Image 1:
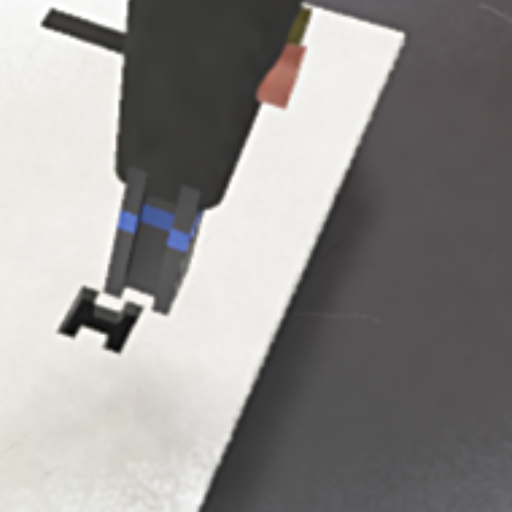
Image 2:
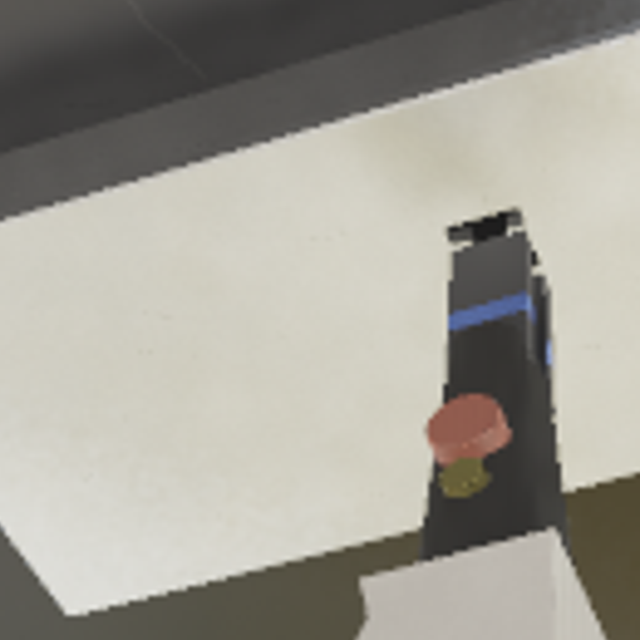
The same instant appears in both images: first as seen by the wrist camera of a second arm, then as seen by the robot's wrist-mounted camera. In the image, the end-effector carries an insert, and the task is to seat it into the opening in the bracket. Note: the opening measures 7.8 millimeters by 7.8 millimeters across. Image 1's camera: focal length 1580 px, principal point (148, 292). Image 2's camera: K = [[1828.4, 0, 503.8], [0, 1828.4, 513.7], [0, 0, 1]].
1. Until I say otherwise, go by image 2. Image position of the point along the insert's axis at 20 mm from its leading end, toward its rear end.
(500, 402)
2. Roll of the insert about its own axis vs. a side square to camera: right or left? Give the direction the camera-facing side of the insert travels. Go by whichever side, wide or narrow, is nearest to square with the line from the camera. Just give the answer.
Left
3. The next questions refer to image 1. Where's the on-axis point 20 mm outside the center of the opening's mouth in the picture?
(110, 194)
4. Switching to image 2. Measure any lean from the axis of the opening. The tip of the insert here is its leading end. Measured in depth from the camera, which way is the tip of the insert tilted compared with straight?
Away from the camera
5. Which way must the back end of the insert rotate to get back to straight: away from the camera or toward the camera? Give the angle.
Away from the camera, 4°
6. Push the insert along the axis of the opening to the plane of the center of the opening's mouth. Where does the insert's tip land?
(495, 199)
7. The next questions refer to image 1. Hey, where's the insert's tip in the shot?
(146, 282)
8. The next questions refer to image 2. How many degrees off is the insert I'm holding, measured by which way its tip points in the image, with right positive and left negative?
3°
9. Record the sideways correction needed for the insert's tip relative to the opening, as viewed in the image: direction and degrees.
Left, 3°
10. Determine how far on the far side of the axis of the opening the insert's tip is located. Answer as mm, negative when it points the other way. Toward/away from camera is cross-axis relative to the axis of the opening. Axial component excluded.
-5.7
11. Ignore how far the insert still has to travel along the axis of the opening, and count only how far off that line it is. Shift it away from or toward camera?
Away
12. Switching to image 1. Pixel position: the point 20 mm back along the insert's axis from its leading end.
(178, 147)
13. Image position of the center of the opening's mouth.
(100, 319)
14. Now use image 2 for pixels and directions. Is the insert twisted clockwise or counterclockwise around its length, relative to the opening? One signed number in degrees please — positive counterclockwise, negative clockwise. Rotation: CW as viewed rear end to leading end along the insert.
+2
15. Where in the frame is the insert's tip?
(501, 269)
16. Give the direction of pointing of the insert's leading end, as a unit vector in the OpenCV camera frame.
[0.00, -0.67, 0.74]
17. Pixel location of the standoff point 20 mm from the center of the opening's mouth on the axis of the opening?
(503, 380)
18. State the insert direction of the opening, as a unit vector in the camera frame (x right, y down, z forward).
[-0.05, -0.72, 0.70]
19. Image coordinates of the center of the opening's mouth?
(493, 247)
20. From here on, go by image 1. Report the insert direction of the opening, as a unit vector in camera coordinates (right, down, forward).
[-0.07, 0.66, 0.75]
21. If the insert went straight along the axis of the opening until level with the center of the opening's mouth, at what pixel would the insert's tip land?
(139, 346)
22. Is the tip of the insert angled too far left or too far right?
Too far left
